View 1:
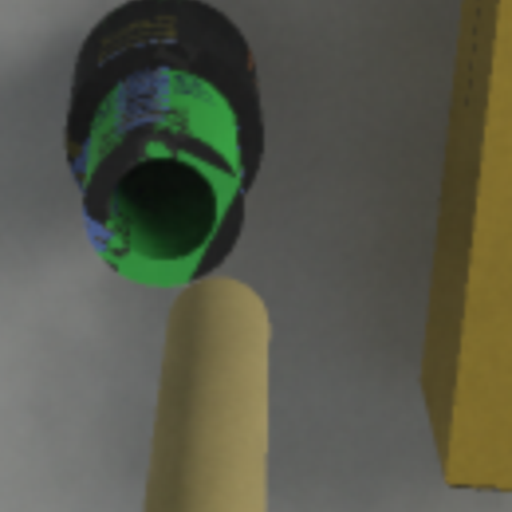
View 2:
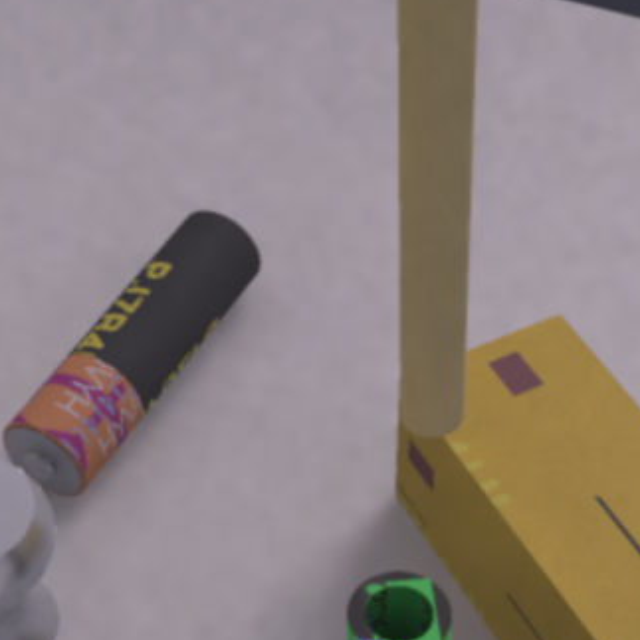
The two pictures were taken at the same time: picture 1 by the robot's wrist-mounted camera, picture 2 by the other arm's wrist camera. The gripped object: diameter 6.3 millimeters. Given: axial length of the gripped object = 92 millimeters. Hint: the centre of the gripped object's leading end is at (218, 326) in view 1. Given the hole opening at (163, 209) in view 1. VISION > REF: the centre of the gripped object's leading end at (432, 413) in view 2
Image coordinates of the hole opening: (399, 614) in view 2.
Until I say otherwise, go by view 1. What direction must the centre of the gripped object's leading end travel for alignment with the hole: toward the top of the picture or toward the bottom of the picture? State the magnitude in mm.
down, 0.8 mm
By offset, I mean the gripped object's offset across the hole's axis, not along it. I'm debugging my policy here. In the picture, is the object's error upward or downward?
Upward
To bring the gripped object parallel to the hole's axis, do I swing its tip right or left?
left
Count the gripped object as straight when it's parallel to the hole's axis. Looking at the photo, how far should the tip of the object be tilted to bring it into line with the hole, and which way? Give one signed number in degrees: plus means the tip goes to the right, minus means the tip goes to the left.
-2°
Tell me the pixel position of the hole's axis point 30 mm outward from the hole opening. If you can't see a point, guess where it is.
(162, 334)
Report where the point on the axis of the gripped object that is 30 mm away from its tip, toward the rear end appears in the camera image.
(205, 495)
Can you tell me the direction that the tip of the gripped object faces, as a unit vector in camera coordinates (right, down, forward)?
[0.02, -0.20, 0.98]
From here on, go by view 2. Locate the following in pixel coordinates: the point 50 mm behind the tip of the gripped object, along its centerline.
(437, 5)
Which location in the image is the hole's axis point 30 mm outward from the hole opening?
(407, 439)
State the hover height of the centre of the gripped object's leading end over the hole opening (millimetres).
30.9 mm
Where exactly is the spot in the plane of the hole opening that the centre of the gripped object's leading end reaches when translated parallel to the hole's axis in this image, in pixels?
(420, 594)
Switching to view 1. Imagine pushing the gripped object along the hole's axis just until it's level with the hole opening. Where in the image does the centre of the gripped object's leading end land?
(212, 198)
